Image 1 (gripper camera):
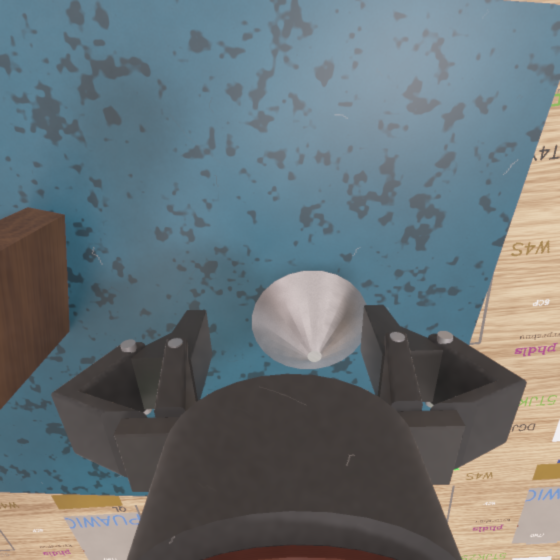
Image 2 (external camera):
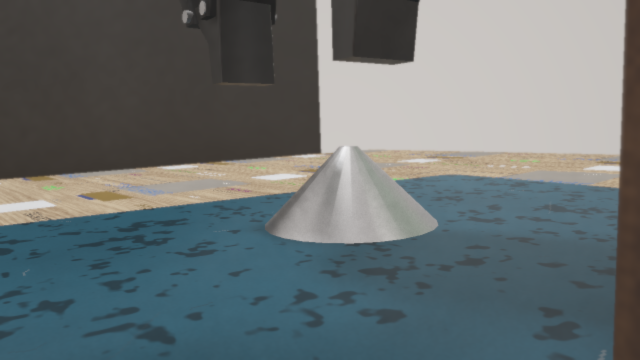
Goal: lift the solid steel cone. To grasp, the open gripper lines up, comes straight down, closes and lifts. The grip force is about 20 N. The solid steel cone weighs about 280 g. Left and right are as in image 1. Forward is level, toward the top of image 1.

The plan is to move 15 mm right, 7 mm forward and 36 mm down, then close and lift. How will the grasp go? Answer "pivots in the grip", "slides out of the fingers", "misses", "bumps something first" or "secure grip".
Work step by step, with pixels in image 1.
Open fingertips: [252, 277] and [379, 273]
Their height above the table: 17 mm
Way in: clear.
Between the pads: nothing. They close 12 mm to the side of it.
Answer: misses

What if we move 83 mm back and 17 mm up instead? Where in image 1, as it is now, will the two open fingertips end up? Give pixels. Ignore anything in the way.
[218, 505] and [351, 502]

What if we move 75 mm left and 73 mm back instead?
[65, 458] and [189, 455]

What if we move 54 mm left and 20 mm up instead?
[43, 367] and [217, 363]

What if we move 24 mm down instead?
[218, 302] and [351, 298]

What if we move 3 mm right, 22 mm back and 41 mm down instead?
[232, 321] and [348, 318]

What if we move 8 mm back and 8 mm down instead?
[214, 338] and [356, 334]
